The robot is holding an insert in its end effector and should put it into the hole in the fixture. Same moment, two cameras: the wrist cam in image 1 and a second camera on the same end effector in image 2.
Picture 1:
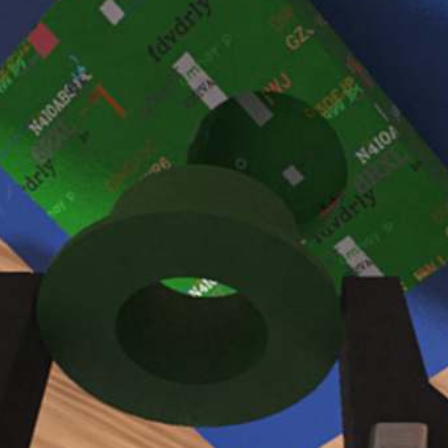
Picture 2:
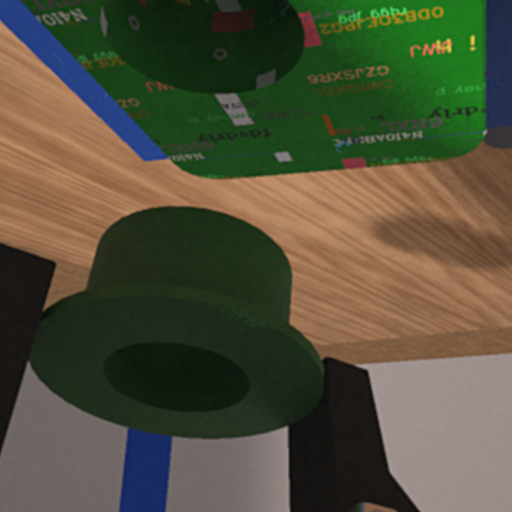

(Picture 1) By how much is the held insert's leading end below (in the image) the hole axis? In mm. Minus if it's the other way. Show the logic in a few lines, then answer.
Leading end at (204, 248), hole at (265, 174)
Gap along the axis ≈ 46.4 mm
Pushed straight in, it lands at (256, 176)
Its miss has a component of 2.7 px toward the bottom of the picture
Scale that way ≈ 4.17 px/mm
Offset = 2.7 / 4.17 = 0.6 mm
Final answer: 0.6
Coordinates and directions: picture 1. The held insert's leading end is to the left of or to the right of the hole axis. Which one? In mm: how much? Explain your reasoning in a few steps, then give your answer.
Leading end at (204, 248), hole at (265, 174)
Gap along the axis ≈ 46.4 mm
Pushed straight in, it lands at (256, 176)
Its miss has a component of 9.0 px to the left
Scale that way ≈ 4.2 px/mm
Offset = 9.0 / 4.2 = 2.1 mm
Final answer: left, 2.1 mm
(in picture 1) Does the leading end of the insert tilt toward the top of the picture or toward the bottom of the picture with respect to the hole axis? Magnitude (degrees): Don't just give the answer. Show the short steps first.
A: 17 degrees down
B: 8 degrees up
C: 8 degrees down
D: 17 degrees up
Leading end at (204, 248)
20 mm back along its center line: (192, 331)
If it were straight, that would be at (167, 297)
The difference has a component of 35.3 px toward the bottom of the picture
At about 6.01 px/mm, that's 35.3 / 6.01 = 5.9 mm
Its rear end leans asin(5.9 / 20) = 17° that way, so its leading end points toward the top of the picture
Final answer: D
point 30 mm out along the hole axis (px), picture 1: (237, 215)
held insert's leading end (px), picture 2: (194, 272)
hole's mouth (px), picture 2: (203, 37)
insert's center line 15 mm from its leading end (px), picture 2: (182, 347)
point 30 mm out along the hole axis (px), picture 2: (190, 183)
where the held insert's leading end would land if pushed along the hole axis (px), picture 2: (215, 39)
